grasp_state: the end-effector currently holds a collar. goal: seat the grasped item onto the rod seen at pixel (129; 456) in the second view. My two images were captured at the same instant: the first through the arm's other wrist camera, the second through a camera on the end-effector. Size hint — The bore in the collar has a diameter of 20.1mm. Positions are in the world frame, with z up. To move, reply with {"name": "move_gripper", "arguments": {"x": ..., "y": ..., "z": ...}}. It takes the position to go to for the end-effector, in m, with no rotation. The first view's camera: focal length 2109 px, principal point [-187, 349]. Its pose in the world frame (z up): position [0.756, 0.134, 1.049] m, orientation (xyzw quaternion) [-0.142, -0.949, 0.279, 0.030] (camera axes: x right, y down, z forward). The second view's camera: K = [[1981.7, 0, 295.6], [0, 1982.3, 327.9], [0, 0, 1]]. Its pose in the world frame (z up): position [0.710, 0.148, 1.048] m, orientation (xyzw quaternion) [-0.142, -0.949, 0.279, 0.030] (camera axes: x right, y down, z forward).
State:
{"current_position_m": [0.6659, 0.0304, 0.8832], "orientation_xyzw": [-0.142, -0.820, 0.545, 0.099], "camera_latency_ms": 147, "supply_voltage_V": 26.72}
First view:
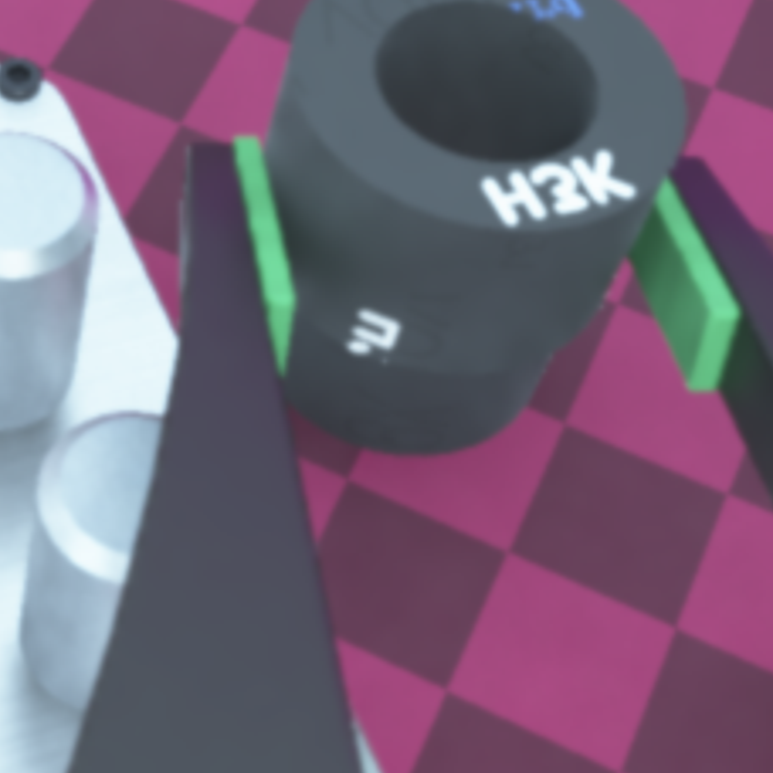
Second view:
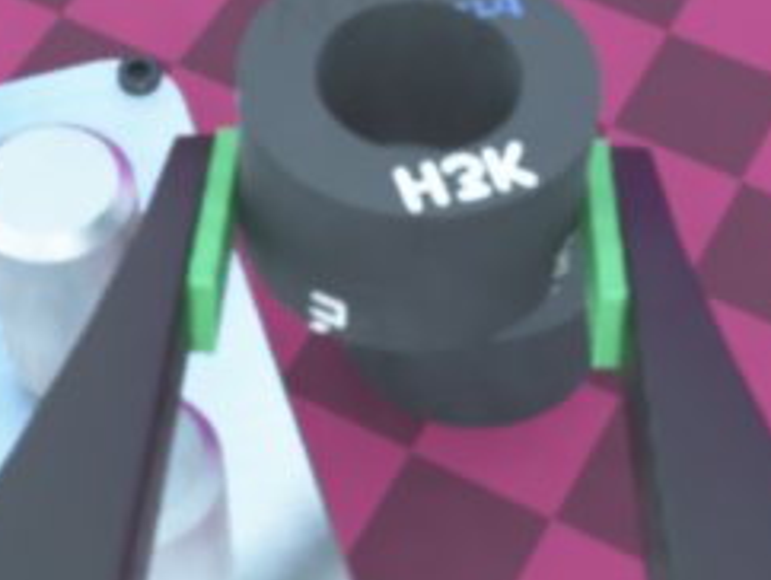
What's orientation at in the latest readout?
[-0.142, -0.820, 0.545, 0.099]
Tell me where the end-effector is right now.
[0.6659, 0.0304, 0.8832]
